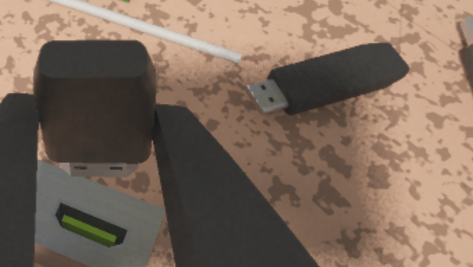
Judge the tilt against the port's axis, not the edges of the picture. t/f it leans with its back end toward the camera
true
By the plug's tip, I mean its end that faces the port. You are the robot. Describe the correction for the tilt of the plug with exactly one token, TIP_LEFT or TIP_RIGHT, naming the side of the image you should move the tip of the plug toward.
TIP_LEFT
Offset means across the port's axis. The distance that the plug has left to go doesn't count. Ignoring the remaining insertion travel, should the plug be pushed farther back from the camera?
No.
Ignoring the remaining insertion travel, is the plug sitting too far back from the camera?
Yes.
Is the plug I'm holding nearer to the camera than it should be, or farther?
It's farther than it should be.
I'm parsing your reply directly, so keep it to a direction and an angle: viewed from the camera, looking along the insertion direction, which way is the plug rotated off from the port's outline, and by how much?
counterclockwise 20°
